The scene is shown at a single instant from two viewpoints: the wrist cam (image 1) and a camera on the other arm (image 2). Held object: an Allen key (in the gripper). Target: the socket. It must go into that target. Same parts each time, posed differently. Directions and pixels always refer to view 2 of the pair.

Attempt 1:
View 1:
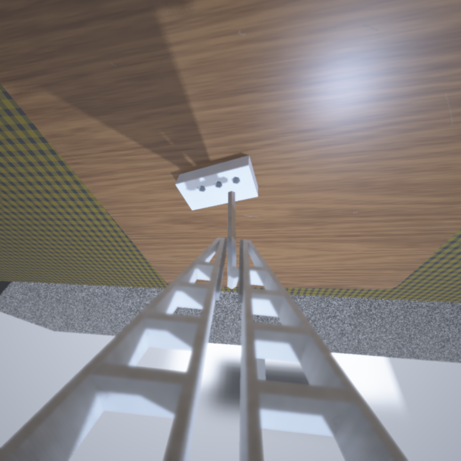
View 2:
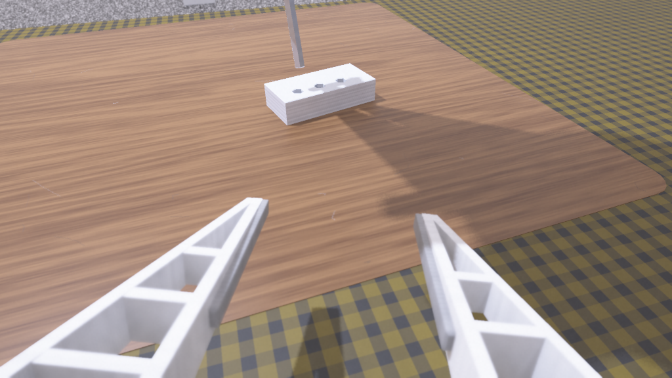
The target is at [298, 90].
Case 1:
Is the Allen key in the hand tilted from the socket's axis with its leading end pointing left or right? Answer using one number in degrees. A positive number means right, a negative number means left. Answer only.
6
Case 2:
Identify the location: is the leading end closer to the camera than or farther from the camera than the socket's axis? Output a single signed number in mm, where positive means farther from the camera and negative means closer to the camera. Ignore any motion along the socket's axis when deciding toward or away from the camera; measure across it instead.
1.6
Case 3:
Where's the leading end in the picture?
[300, 67]

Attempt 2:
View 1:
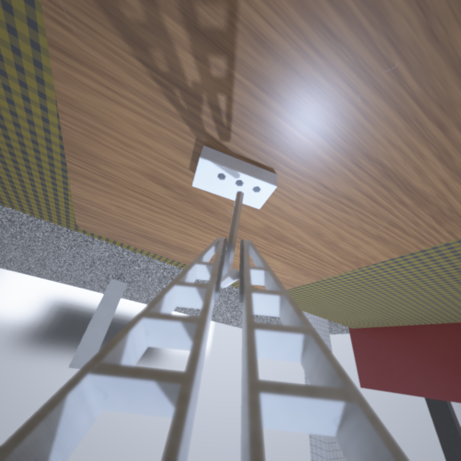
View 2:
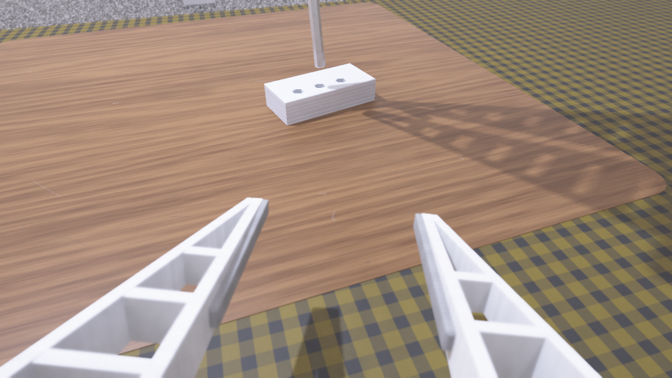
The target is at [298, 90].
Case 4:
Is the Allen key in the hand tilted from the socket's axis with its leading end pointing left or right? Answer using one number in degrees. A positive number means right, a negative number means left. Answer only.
4
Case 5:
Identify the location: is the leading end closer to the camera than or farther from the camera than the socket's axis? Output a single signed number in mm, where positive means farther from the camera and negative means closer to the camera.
3.5
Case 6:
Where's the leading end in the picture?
[320, 66]

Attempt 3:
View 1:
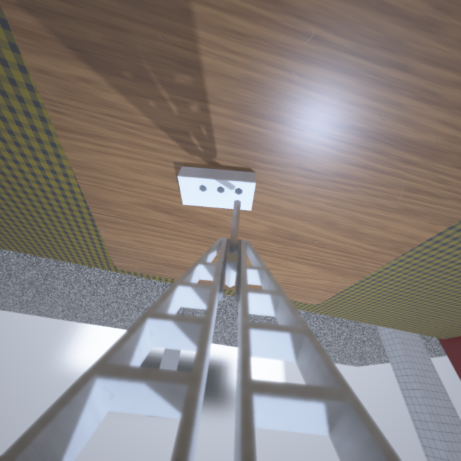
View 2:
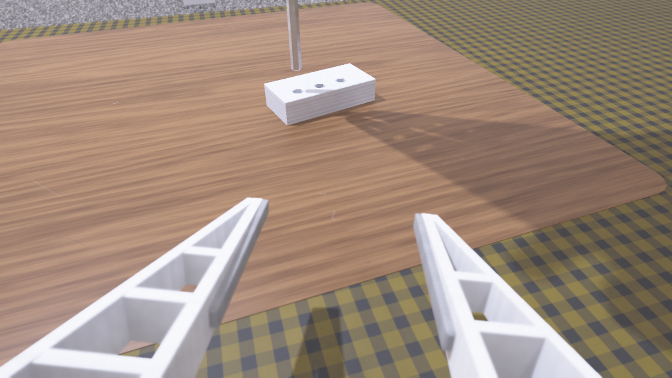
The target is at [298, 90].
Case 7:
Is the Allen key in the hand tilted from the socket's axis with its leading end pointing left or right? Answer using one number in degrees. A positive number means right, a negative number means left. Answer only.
0
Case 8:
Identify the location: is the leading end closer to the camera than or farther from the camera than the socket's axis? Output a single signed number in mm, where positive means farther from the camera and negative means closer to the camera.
0.0
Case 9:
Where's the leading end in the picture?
[296, 68]

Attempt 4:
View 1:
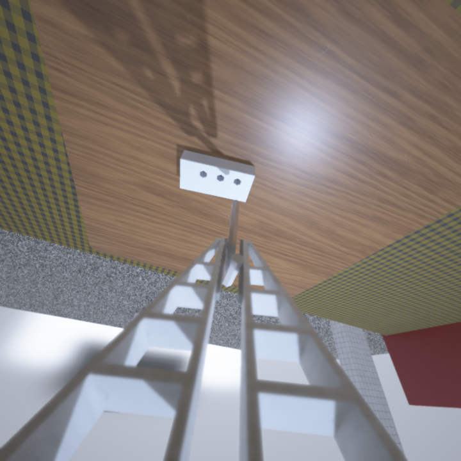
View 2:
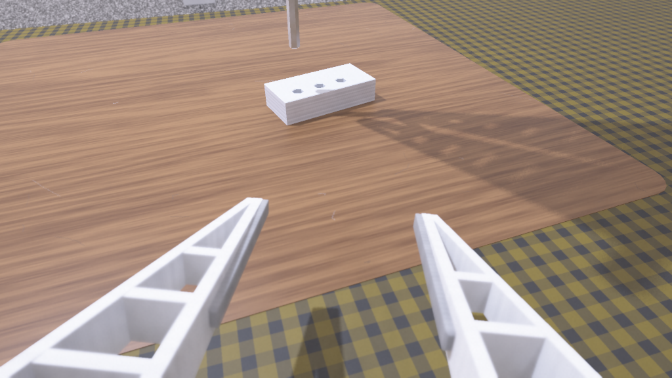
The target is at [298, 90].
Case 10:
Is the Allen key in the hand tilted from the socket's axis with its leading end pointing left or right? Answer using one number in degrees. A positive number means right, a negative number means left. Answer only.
-1
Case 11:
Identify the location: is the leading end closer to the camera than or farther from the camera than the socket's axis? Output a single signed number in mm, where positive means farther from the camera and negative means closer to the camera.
0.0
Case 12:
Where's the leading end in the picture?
[294, 46]

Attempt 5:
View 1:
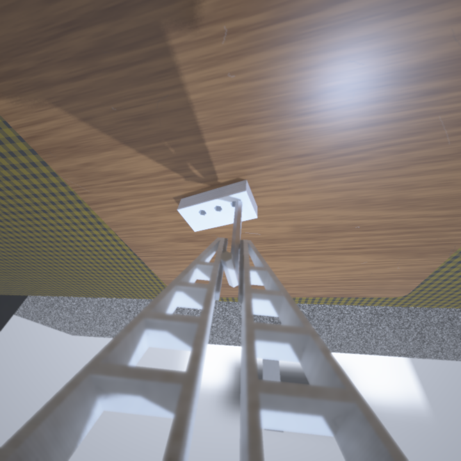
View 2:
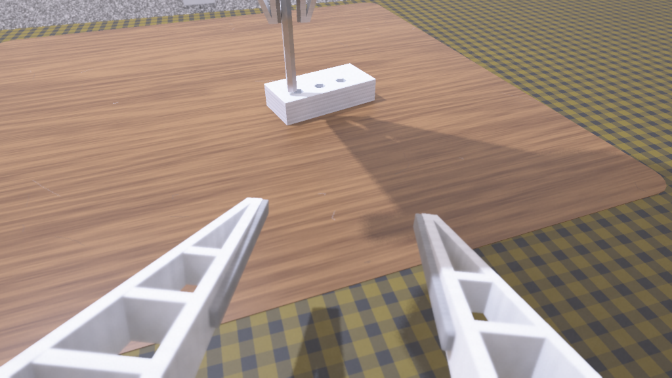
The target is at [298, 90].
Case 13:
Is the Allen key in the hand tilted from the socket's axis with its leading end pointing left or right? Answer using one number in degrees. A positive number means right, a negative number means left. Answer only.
0
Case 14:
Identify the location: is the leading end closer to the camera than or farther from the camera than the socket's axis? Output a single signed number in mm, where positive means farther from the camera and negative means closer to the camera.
-3.3
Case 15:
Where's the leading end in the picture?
[292, 90]

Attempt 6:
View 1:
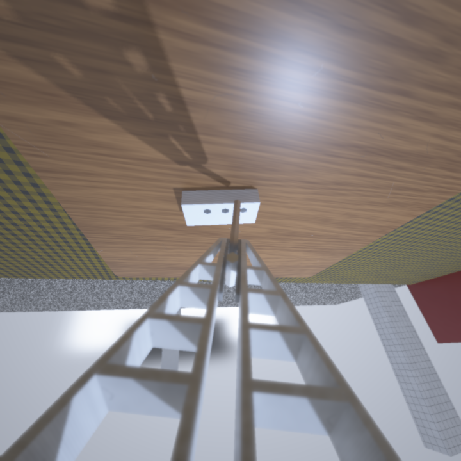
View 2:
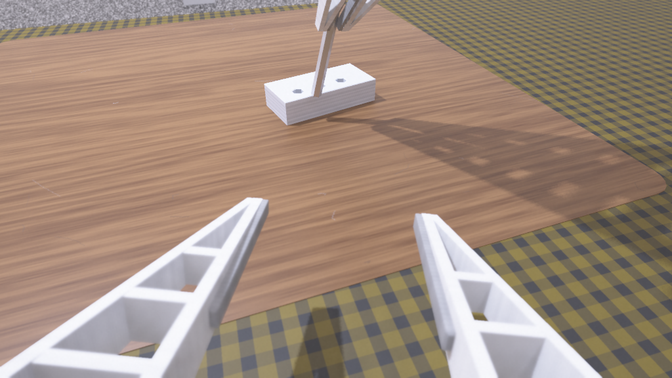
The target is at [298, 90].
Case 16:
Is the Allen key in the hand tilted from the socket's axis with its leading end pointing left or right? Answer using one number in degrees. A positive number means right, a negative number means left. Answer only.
-13
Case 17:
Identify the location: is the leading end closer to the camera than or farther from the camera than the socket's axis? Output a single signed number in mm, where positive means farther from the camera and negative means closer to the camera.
-7.2
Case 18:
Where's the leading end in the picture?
[315, 95]
